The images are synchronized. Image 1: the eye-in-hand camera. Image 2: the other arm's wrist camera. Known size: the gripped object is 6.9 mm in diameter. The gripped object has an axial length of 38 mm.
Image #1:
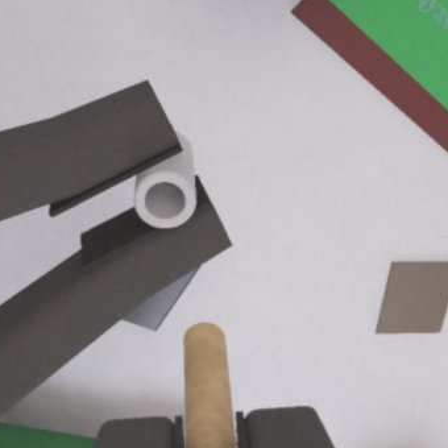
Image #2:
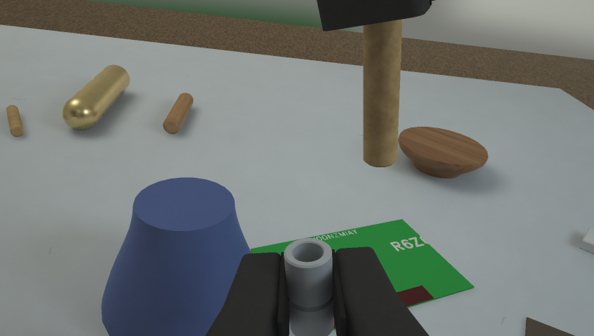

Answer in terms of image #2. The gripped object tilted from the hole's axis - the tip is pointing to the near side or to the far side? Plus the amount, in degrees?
0°
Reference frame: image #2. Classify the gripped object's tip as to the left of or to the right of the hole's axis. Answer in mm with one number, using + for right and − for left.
16
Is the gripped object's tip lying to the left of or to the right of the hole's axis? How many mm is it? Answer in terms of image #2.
right, 16 mm
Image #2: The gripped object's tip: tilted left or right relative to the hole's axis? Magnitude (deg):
0°
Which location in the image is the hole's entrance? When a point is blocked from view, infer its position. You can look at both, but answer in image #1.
(165, 201)
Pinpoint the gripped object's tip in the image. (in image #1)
(204, 337)
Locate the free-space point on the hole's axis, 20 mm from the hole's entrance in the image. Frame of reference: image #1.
(164, 252)
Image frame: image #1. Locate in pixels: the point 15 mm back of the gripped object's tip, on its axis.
(207, 392)
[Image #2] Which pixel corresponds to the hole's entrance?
(307, 251)
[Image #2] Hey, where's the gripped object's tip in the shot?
(379, 161)
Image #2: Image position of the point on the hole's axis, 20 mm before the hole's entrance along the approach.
(303, 173)
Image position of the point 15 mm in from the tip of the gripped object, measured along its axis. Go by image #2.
(381, 90)
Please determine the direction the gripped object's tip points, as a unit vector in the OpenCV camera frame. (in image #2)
[0.06, 0.89, 0.45]
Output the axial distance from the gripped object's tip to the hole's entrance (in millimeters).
22 mm
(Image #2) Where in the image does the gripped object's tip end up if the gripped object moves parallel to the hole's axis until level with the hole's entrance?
(377, 249)
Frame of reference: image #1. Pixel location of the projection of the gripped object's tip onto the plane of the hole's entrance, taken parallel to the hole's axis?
(200, 272)
